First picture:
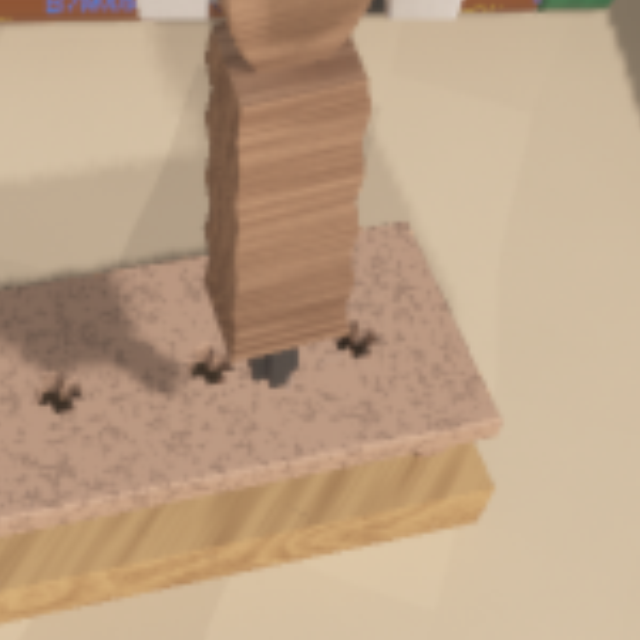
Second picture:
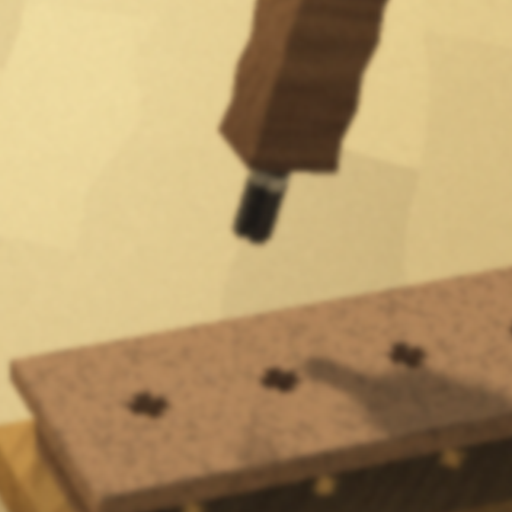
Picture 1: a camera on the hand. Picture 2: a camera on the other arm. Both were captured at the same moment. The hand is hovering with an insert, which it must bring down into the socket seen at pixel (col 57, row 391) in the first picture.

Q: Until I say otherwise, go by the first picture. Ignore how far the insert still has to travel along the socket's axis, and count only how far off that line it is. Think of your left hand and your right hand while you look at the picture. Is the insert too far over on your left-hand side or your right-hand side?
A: It's too far over on the right-hand side.
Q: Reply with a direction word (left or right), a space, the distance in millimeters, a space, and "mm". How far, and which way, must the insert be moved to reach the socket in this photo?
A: left 19 mm
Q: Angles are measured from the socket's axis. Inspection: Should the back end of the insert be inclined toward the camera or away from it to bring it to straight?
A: The back end should be inclined 6° away from the camera.
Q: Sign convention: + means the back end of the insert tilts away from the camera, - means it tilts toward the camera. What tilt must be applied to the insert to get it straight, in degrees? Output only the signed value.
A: +6
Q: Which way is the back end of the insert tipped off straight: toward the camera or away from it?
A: The back end is tipped toward the camera.
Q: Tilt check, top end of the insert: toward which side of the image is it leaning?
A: Left
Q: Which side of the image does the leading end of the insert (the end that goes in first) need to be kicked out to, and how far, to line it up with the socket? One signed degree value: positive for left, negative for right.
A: 10°
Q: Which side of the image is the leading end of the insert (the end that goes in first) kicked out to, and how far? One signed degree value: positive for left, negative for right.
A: -10°
